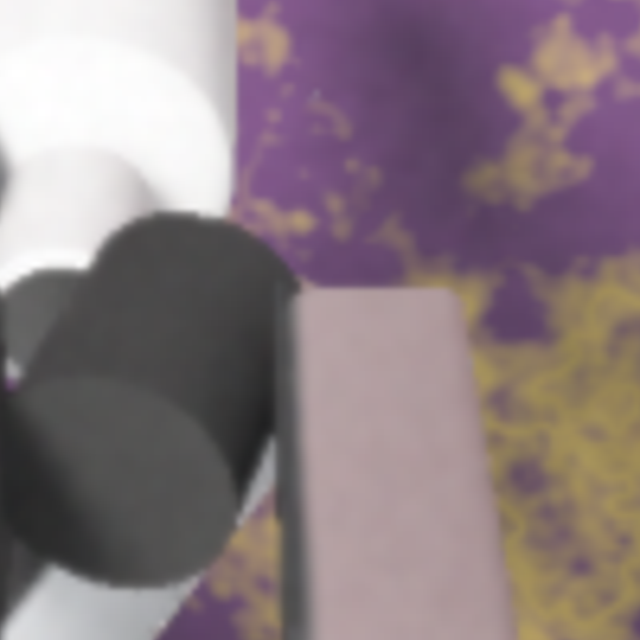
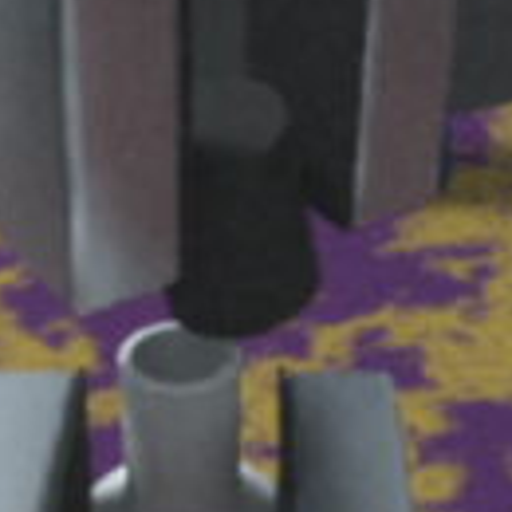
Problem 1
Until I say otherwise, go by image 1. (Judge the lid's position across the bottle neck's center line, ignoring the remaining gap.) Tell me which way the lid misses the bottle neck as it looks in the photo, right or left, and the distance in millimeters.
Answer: Right, 9.5 millimeters
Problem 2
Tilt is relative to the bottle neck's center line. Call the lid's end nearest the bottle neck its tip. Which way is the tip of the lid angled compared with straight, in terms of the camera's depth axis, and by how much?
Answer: Toward the camera, 3°
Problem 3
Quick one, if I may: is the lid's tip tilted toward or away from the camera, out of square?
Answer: Toward
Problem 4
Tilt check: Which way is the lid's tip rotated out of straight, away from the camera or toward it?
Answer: The tip is rotated 3° toward the camera.
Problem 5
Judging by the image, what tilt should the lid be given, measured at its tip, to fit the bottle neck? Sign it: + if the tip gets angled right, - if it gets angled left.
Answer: -14°
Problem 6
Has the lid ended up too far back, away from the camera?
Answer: No
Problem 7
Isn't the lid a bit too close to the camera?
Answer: Yes
